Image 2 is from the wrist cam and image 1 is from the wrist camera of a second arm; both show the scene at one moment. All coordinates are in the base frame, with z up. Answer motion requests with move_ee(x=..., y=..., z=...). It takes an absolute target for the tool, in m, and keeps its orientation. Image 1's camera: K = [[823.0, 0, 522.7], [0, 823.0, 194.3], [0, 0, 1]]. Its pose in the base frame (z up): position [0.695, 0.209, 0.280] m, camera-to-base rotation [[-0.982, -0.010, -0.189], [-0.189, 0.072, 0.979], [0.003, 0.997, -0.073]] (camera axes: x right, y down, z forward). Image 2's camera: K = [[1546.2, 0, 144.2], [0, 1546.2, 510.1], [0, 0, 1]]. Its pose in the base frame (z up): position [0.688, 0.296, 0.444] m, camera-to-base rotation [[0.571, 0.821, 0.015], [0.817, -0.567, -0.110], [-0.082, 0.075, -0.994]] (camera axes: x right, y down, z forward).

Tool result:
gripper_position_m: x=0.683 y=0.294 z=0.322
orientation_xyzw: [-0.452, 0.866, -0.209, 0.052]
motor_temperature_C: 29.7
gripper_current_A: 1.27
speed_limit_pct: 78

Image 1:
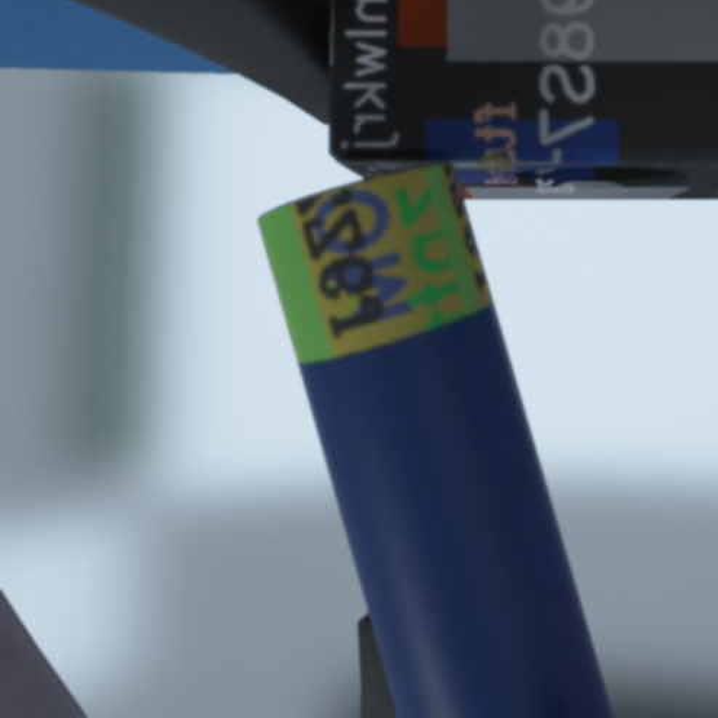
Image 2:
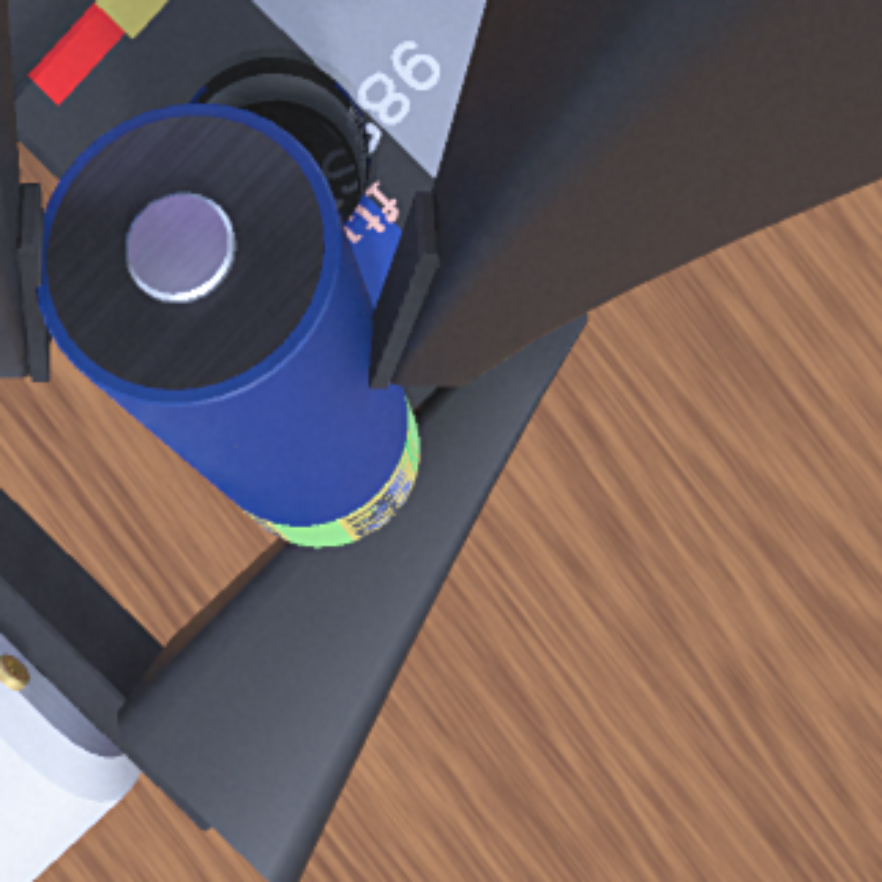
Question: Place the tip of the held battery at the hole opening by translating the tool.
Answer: move_ee(x=0.653, y=0.308, z=0.319)
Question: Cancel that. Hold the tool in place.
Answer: move_ee(x=0.683, y=0.294, z=0.322)
